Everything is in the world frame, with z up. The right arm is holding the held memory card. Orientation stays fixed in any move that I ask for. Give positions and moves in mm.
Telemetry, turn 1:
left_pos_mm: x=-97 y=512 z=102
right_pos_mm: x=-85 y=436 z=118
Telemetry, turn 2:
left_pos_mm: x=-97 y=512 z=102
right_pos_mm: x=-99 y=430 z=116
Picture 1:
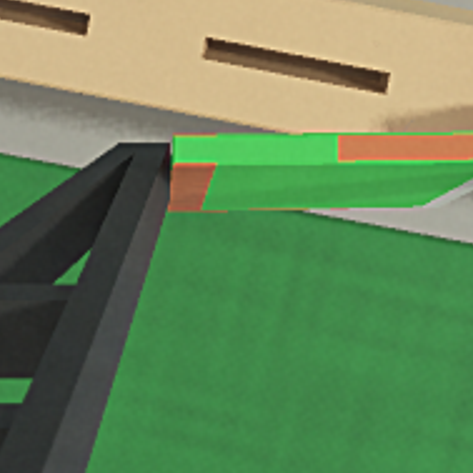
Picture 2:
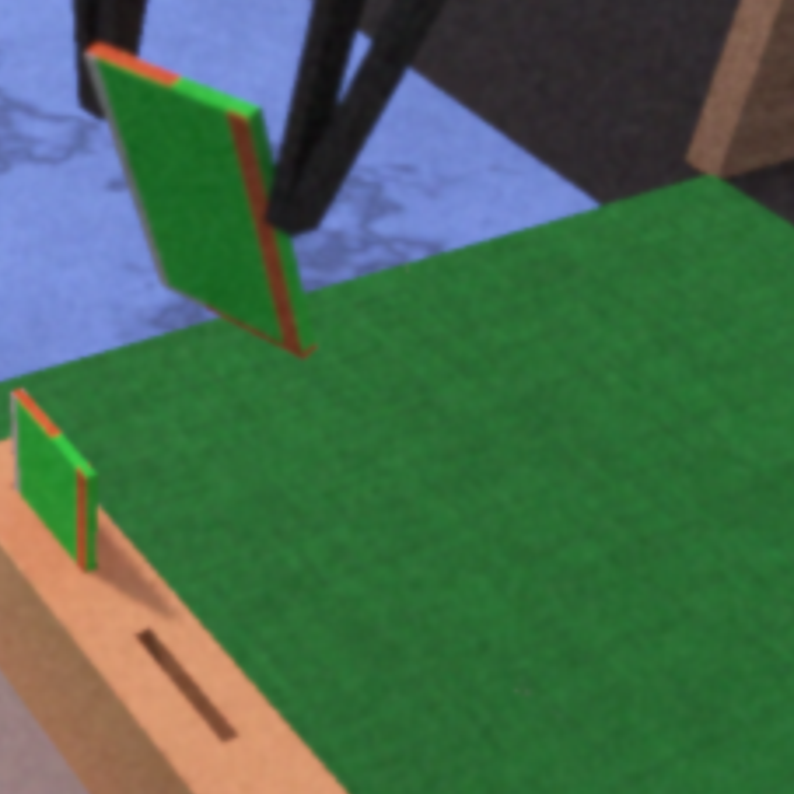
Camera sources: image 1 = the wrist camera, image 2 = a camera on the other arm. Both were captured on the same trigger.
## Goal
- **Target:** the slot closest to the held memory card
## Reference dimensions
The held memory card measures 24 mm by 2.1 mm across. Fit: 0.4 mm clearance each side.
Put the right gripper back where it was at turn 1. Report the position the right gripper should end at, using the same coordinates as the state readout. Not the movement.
x=-85 y=436 z=118
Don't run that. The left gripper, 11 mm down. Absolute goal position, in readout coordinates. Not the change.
x=-97 y=512 z=91
